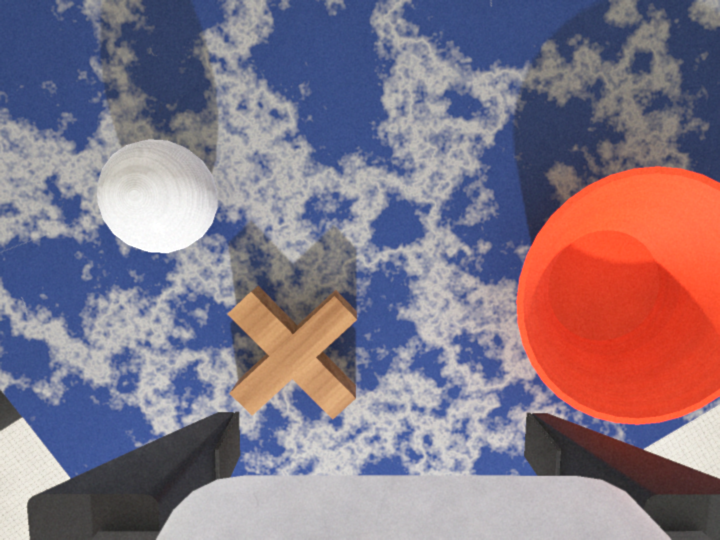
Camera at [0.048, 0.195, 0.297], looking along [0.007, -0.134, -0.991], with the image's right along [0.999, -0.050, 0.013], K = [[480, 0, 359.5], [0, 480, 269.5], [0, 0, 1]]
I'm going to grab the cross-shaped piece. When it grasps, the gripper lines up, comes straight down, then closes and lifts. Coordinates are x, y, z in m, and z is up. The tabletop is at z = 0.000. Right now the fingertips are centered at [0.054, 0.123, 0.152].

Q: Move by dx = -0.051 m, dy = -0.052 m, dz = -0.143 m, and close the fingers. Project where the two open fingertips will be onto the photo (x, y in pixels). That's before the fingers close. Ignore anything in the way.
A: [218, 408] and [363, 408]

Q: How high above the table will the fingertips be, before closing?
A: 0.010 m

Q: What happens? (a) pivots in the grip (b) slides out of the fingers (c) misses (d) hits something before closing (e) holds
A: b

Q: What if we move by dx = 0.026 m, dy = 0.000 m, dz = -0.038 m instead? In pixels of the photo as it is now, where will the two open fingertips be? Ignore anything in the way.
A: [327, 385] and [555, 386]

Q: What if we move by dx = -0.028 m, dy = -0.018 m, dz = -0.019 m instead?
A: [178, 459] and [429, 460]

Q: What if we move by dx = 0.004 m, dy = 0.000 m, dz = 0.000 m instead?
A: [251, 432] and [536, 433]

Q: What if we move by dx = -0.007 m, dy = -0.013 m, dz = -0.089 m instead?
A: [270, 375] and [450, 376]

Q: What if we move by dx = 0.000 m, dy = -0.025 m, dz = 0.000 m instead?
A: [246, 506] and [525, 506]

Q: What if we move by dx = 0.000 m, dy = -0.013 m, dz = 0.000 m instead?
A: [243, 472] and [525, 472]

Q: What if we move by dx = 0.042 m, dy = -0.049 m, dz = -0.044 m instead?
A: [372, 489] and [586, 489]

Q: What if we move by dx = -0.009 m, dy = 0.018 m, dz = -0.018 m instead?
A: [223, 362] and [481, 364]
